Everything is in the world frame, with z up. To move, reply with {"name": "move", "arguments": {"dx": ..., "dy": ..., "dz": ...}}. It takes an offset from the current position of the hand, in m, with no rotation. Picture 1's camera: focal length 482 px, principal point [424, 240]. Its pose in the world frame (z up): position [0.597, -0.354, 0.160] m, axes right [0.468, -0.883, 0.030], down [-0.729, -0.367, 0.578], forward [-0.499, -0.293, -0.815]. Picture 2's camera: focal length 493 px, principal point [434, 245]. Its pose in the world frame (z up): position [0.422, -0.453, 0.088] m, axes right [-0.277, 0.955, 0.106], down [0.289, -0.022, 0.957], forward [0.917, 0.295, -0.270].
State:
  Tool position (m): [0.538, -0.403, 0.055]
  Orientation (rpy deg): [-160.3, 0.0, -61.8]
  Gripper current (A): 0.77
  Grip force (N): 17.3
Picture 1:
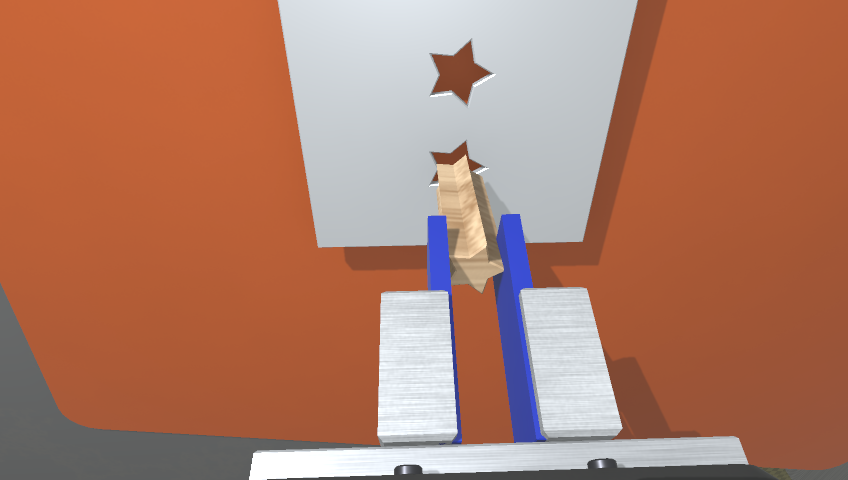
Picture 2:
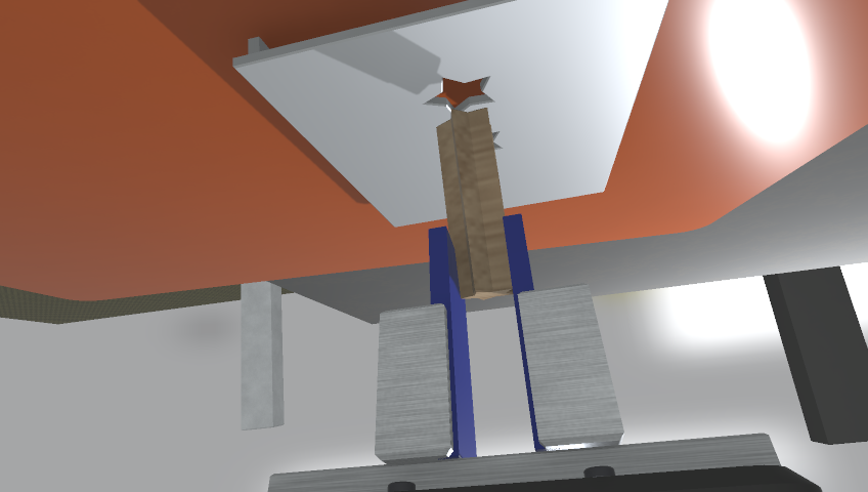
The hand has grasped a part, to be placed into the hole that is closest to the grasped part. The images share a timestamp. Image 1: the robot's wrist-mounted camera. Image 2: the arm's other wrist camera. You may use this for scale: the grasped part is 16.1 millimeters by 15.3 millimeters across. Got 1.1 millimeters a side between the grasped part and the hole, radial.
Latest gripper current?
0.77 A
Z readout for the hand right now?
0.055
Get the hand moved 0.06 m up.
{"name": "move", "arguments": {"dx": 0.000, "dy": 0.000, "dz": 0.060}}
